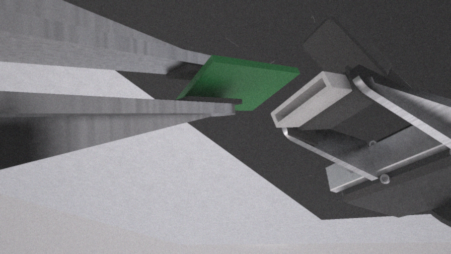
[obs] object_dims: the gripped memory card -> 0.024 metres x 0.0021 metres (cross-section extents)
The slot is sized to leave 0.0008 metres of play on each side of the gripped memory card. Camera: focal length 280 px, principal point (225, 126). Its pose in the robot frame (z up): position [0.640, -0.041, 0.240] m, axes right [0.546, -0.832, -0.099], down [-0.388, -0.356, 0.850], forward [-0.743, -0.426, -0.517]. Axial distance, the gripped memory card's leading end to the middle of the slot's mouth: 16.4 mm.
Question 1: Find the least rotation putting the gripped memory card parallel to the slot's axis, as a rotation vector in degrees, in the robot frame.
[0, 0, 0]
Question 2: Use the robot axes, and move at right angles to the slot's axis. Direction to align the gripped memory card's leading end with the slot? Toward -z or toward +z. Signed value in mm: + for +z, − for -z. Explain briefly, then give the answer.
Move toward the bottom of the picture ≈ 3.2 mm, along [-0.51, -0.35, 0.79]
Move away from the viewer ≈ 2.5 mm, along [-0.86, 0.21, -0.47]
z: 3.2 × 0.79 + 2.5 × -0.47 = 1.4 mm
Answer: 1.4
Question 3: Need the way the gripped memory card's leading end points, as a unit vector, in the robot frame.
[0.00, -0.91, -0.41]
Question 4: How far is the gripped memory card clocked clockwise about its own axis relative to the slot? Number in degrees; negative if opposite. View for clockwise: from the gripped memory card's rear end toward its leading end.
3
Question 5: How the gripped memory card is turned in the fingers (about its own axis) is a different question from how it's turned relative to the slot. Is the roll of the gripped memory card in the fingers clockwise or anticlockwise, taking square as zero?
anticlockwise
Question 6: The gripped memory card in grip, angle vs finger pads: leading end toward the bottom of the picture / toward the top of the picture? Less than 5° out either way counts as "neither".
neither
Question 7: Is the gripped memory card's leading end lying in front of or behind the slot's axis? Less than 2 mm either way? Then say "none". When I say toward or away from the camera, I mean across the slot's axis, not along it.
in front
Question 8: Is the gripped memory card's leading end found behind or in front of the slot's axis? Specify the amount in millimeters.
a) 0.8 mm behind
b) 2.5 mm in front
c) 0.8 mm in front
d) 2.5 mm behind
b
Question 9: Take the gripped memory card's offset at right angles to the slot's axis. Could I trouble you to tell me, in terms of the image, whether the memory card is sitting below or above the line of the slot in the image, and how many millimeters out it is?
Above, 3.2 mm
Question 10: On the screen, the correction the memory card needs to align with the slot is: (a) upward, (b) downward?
(b) downward
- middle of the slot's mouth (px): (298, 101)
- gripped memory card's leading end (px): (273, 91)
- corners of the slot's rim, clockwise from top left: (274, 114), (321, 77), (326, 86), (277, 122)
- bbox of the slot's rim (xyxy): [274, 77, 326, 122]
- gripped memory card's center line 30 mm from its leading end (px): (196, 85)
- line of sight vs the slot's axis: 39°
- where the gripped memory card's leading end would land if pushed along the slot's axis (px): (304, 93)
